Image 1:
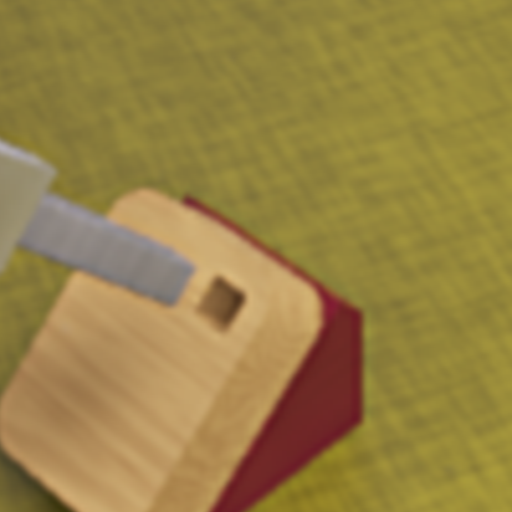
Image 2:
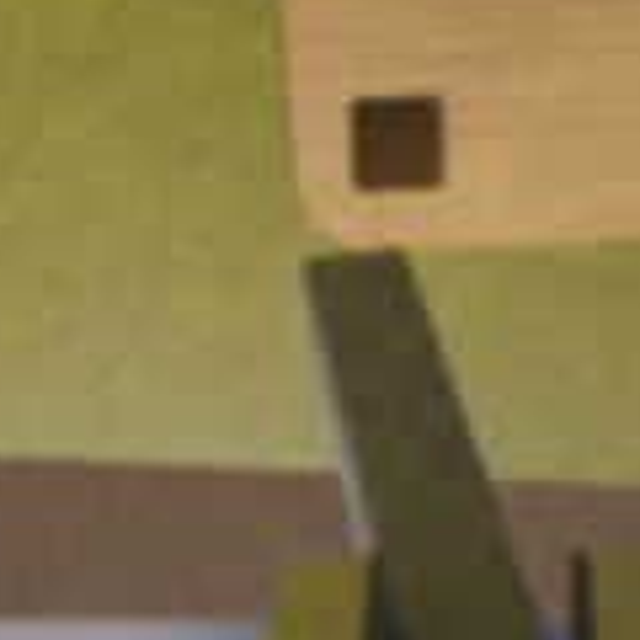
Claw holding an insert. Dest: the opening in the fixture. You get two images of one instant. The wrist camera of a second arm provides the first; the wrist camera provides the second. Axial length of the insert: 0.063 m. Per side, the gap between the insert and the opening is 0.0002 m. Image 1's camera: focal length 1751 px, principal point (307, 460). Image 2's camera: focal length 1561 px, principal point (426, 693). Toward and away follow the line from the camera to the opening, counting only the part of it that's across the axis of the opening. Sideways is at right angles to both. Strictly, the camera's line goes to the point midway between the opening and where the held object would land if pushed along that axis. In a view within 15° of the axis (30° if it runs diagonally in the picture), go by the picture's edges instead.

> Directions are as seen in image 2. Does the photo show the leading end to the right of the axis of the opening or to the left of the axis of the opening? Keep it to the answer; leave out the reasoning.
left
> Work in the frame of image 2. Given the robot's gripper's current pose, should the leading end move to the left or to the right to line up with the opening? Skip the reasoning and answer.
right
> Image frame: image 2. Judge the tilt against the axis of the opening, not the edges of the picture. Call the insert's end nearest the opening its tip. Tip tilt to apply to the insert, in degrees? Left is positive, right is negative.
-6°
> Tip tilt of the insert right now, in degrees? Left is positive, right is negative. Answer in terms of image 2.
+6°
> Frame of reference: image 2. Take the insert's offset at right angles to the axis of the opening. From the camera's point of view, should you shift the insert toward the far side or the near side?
The near side
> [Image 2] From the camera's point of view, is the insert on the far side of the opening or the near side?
The far side
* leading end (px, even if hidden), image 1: (171, 277)
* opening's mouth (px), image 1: (219, 304)
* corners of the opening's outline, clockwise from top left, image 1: (215, 272), (248, 296), (223, 337), (191, 313)
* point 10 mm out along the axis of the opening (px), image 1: (192, 294)
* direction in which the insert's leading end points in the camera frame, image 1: [0.55, 0.17, 0.82]
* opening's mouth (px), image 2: (398, 144)
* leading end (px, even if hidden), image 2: (357, 298)
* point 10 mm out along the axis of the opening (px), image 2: (405, 186)
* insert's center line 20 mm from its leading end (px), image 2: (392, 418)
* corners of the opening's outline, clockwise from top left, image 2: (347, 98), (446, 93), (447, 188), (353, 193)
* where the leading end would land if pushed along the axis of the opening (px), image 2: (347, 173)
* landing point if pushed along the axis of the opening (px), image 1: (244, 306)
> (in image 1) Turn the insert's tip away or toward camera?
away
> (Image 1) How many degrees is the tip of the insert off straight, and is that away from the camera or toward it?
6°, toward the camera
